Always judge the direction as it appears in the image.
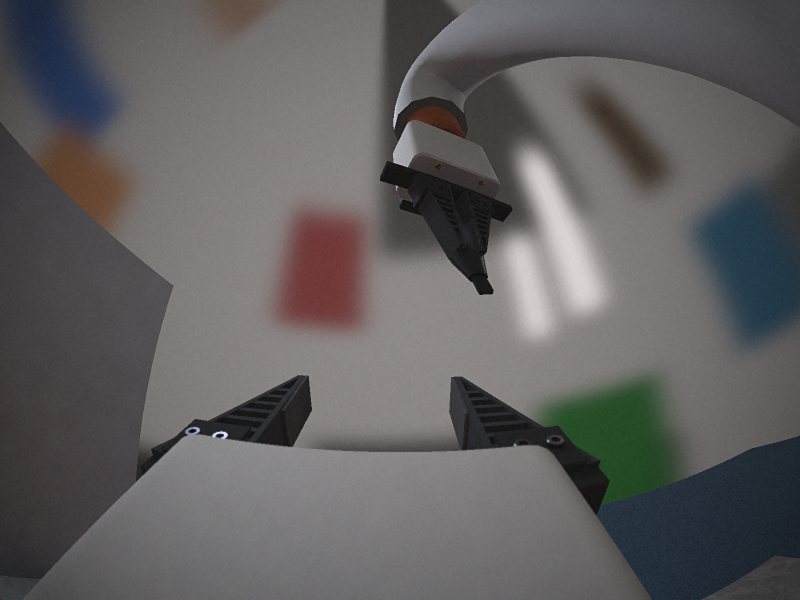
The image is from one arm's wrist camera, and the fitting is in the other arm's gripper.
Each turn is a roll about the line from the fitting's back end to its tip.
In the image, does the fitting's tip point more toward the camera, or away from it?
Toward
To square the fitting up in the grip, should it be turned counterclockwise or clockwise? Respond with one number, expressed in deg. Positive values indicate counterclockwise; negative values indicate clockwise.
-18
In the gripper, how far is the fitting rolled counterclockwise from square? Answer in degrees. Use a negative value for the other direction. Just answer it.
18
